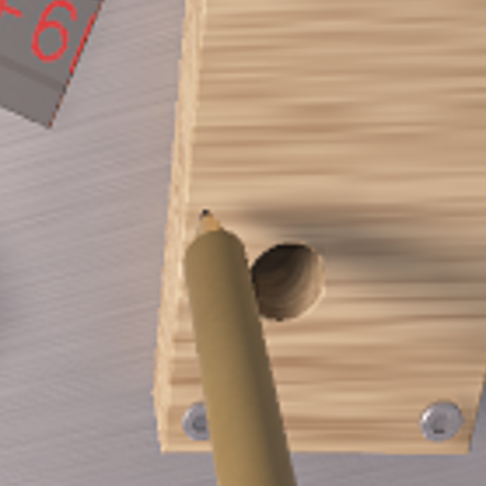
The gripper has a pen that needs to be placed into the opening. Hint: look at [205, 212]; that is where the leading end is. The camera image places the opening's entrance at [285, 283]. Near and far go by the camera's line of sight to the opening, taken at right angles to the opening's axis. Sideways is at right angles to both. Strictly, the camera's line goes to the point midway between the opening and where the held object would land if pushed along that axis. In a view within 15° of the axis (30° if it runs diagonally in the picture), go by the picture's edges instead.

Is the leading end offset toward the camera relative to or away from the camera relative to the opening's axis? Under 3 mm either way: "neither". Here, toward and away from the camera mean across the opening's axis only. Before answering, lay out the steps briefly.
Leading end at [205, 212], opening at [285, 283]
Gap along the axis ≈ 4.3 mm
Pushed straight in, it lands at [202, 205]
Its miss has a component of 109.1 px toward the camera
Scale that way ≈ 7.06 px/mm
Offset = 109.1 / 7.06 = 15.5 mm
So: toward
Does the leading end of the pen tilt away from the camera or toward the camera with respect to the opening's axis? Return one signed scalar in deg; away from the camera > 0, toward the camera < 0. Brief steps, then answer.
If it were straight, the pen would be seen about 13° from end-on
It's seen about 27° from end-on
Its rear end leans 27 - 13 = 14° away from the camera, so its leading end points toward the camera
So: -14
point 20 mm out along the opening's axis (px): [305, 324]
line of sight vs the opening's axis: 17 deg
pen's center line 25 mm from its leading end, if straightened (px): [222, 259]
